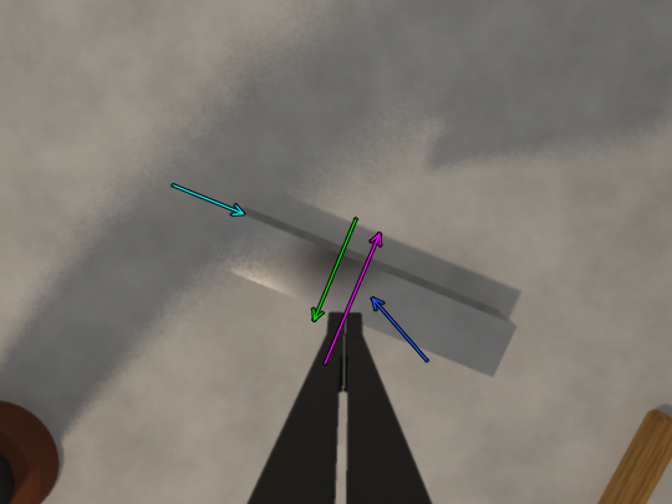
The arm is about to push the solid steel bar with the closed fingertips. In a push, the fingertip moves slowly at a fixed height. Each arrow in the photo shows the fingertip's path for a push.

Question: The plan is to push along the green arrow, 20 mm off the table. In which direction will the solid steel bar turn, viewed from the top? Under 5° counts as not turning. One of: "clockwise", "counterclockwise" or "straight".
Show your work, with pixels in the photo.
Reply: The push goes from (355, 218) to (314, 319).
In the photo, it goes mostly down.
The center of mass is at (363, 288).
The push's line passes left of the center of mass.
Pushing down, left of the center of mass, turns it counterclockwise.
Answer: counterclockwise
